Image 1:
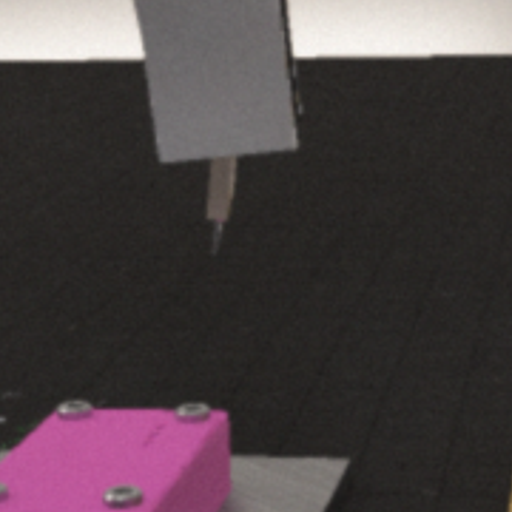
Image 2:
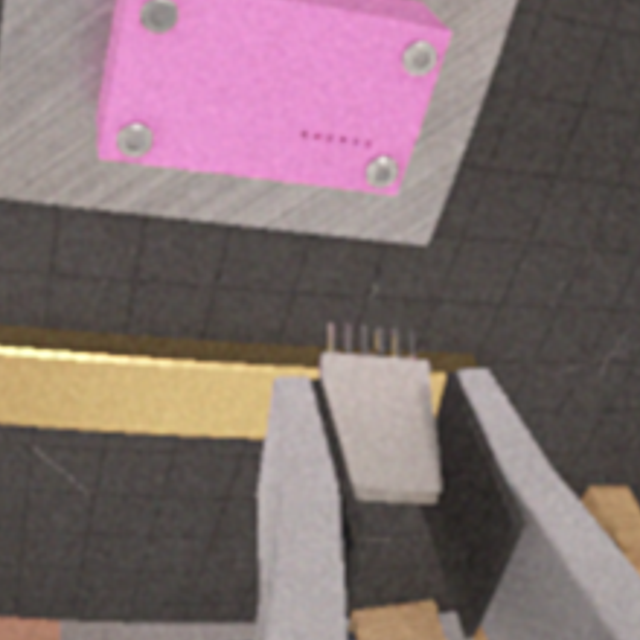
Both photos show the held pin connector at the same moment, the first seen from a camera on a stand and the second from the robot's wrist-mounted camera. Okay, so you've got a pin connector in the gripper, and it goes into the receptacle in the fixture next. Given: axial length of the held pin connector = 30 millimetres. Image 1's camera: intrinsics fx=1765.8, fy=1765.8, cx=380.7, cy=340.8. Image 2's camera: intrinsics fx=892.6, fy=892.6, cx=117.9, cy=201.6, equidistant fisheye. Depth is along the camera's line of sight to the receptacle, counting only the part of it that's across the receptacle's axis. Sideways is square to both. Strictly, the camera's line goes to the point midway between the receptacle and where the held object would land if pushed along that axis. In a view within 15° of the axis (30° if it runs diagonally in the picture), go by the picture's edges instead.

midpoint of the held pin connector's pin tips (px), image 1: (217, 240)
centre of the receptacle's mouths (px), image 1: (154, 434)
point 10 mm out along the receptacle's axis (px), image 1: (151, 382)
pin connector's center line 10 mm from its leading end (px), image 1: (221, 188)
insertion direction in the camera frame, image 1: [0.02, 0.97, 0.25]
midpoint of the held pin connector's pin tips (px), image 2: (371, 328)
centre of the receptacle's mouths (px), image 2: (337, 139)
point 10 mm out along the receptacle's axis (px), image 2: (351, 166)
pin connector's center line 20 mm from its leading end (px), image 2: (377, 432)
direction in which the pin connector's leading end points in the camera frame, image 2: [0.15, -0.64, 0.76]
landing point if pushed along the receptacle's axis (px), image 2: (317, 203)
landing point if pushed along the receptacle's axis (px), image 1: (226, 435)
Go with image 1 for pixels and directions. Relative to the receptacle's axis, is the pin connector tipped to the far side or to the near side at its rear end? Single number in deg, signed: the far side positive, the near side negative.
-12
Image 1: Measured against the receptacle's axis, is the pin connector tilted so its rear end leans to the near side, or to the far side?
near side
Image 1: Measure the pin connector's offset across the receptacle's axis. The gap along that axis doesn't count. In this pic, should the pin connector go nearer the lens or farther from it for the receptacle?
Farther
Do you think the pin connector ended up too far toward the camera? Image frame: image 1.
Yes
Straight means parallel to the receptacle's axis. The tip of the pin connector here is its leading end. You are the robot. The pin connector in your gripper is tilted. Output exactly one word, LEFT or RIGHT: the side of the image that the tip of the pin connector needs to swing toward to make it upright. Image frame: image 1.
RIGHT
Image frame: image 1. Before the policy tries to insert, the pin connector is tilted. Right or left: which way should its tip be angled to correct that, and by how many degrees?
Right, 7 degrees
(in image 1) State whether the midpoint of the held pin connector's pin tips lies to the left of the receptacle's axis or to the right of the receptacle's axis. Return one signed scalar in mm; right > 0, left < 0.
+13
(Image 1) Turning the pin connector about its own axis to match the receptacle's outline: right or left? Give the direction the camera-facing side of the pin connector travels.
left
